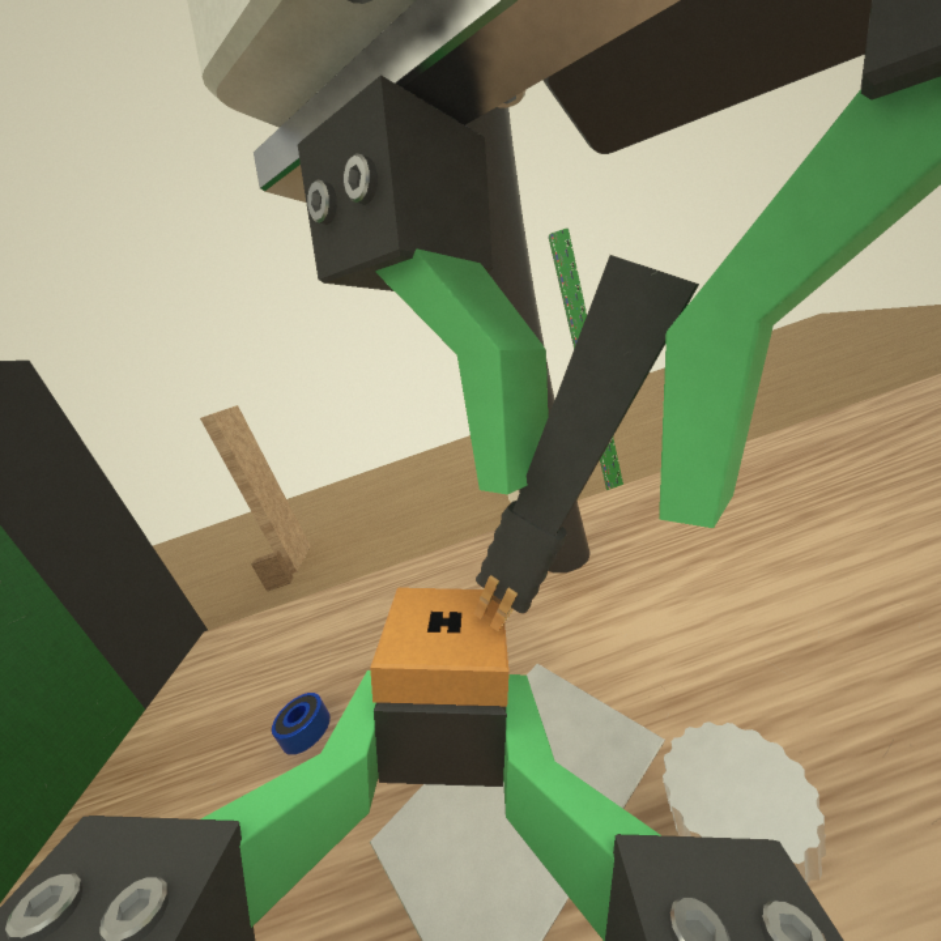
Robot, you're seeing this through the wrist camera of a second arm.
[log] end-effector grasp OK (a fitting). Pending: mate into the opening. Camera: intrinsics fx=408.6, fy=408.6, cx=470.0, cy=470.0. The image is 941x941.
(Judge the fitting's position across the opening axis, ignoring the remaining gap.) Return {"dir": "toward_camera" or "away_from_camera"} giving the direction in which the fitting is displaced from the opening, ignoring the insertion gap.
{"dir": "toward_camera"}
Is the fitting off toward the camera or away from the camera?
toward the camera
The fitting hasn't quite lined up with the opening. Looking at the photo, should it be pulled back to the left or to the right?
It should be pulled back to the left.
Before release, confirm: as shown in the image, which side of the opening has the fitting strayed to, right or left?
Right
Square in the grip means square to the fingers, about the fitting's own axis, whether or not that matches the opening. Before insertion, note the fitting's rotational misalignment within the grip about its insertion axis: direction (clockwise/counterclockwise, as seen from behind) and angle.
Counterclockwise, 8.5°
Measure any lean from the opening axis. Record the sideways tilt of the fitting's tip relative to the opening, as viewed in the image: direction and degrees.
Left, 14.8°
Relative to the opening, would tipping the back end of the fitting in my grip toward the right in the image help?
No
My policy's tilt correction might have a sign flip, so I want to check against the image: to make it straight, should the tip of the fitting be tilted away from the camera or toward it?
The tip should be tilted toward the camera.
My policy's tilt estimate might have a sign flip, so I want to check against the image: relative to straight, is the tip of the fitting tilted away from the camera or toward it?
The tip is tilted away from the camera.
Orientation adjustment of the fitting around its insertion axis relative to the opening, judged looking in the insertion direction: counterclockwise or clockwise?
counterclockwise
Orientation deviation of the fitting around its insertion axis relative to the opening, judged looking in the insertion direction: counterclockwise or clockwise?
clockwise
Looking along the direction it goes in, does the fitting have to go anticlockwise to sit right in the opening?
Yes
